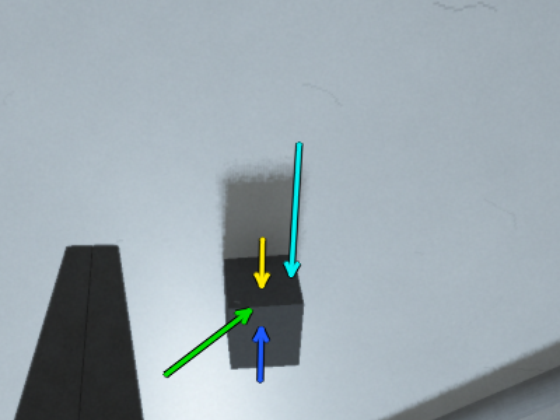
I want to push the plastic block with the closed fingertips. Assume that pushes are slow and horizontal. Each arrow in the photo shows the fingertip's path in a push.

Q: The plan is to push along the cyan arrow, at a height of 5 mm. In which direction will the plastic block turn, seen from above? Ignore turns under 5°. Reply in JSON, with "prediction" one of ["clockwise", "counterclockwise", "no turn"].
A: {"prediction": "clockwise"}
